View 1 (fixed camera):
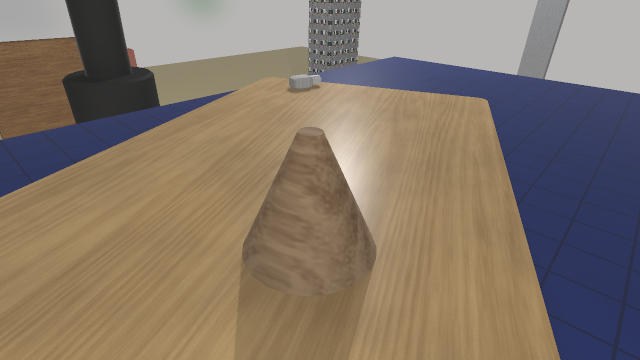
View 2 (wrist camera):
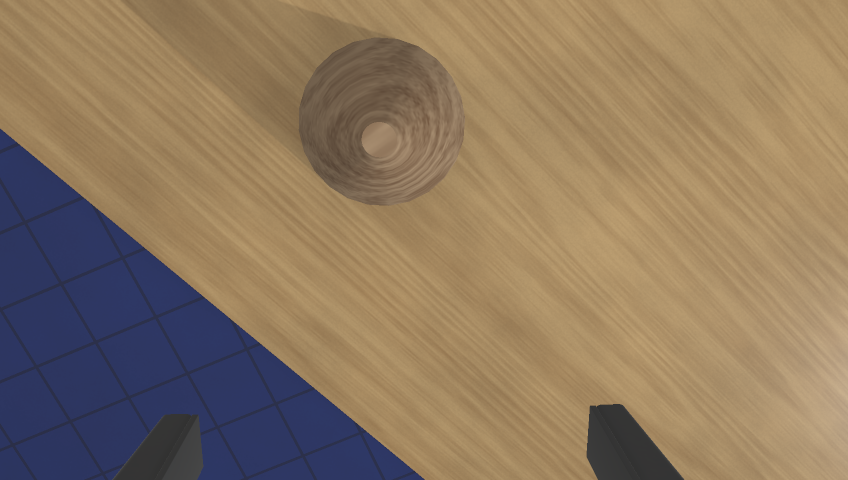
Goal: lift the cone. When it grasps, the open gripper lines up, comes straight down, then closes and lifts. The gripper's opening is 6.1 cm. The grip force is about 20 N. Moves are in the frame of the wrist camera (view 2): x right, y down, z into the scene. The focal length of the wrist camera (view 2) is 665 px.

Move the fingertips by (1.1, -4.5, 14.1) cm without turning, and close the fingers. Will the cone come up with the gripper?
No

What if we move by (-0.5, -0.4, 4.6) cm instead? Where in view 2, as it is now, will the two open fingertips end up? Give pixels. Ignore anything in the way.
(246, 360) and (514, 355)

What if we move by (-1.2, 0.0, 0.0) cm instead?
(123, 440) and (511, 430)

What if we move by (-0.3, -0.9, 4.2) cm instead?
(251, 340) and (526, 335)

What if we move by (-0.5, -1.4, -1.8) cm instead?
(113, 370) and (581, 361)
